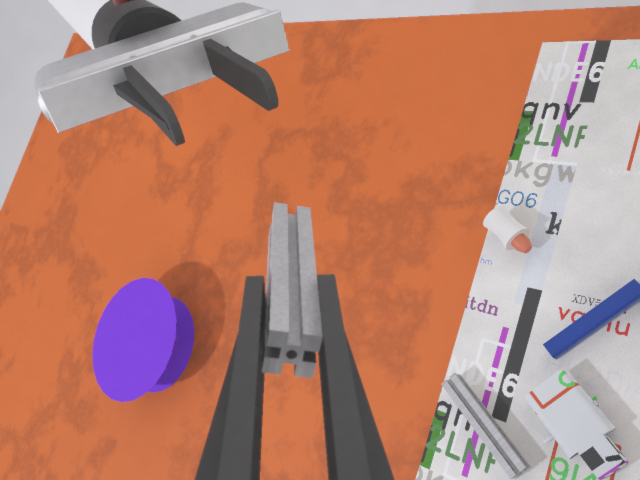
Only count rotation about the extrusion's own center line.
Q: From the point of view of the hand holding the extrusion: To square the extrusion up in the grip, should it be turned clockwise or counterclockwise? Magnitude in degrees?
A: 10° counterclockwise
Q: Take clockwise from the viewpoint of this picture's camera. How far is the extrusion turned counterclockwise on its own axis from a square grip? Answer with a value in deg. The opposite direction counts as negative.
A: -10
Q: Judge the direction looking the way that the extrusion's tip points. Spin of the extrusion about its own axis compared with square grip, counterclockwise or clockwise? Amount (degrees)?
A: 10° clockwise
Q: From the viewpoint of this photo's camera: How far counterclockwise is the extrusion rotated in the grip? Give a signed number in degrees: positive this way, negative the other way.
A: -10
